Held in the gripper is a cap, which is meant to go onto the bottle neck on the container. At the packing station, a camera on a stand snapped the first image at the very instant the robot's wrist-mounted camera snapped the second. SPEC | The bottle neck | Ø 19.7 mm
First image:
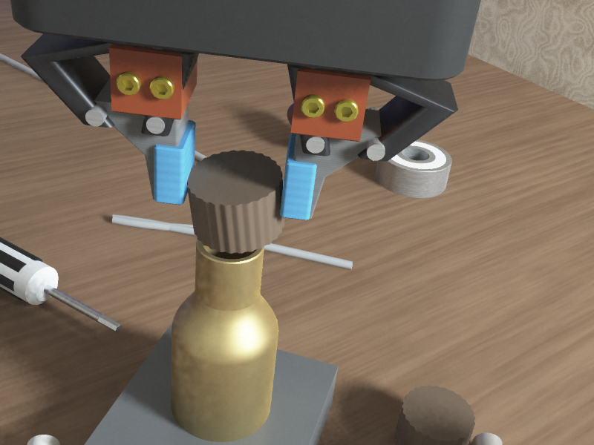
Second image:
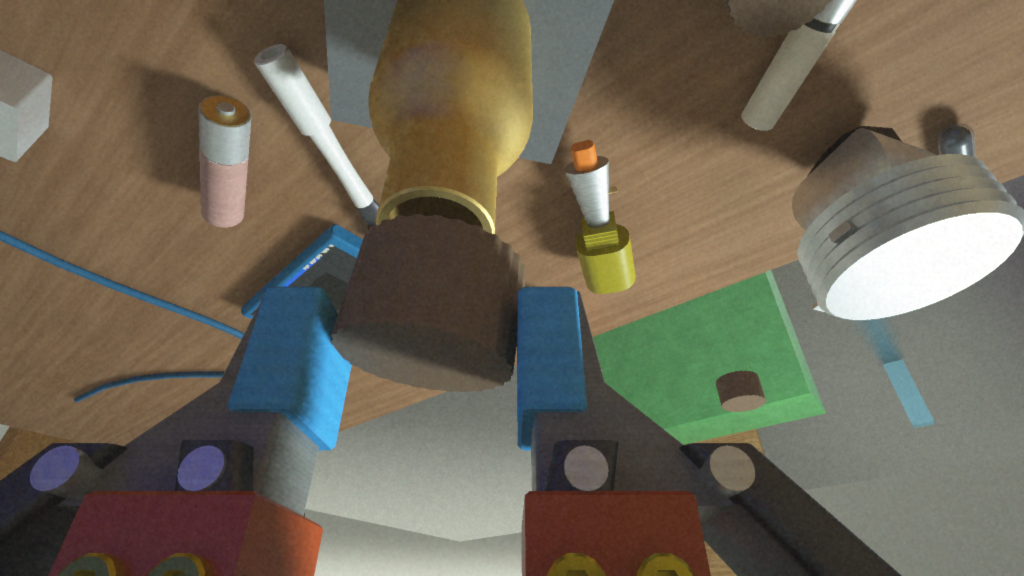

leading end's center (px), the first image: (239, 223)
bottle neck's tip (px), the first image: (230, 243)
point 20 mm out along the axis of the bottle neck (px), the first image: (233, 183)
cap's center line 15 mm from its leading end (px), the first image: (234, 180)
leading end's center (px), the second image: (444, 265)
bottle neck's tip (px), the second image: (435, 232)
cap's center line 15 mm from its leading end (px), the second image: (424, 353)
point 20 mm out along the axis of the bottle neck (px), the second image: (421, 335)
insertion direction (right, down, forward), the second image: [0.01, -0.80, 0.59]
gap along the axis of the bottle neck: 7.1 mm
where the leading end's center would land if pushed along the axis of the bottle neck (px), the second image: (448, 232)
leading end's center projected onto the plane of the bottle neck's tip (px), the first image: (237, 243)
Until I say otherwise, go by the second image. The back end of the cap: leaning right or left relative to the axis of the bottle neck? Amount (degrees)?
left, 5.1°
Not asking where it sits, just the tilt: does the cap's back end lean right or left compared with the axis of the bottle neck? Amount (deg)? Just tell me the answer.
left, 5.1°
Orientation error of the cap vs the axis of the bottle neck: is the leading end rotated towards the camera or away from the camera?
towards
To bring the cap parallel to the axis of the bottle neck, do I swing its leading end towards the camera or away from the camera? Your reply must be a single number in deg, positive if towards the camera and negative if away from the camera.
-8.2
